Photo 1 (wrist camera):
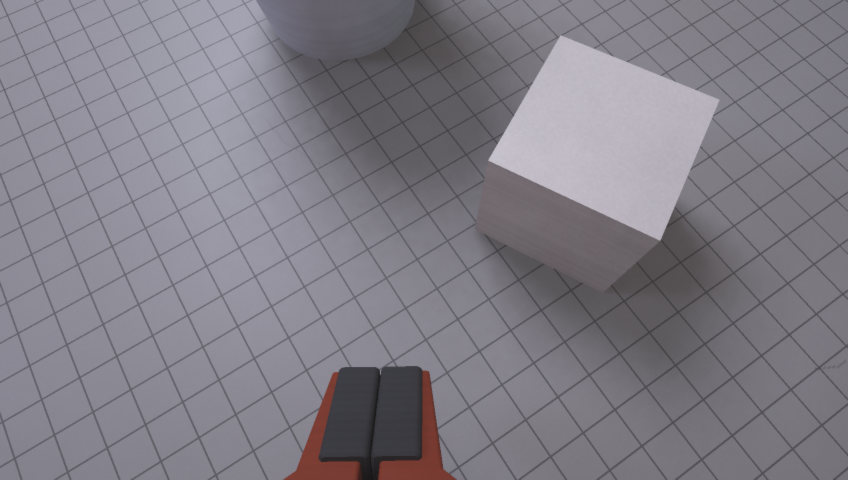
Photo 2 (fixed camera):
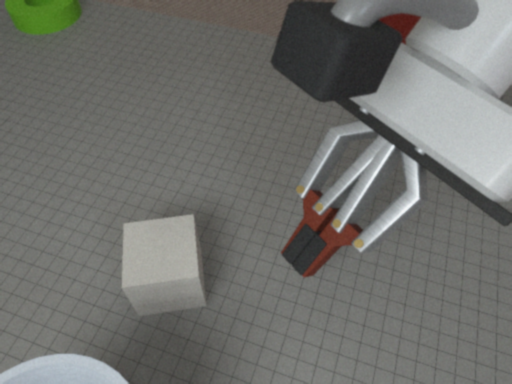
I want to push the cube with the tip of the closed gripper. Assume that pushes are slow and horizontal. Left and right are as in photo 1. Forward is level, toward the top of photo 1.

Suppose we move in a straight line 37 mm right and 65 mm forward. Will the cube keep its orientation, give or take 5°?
No.
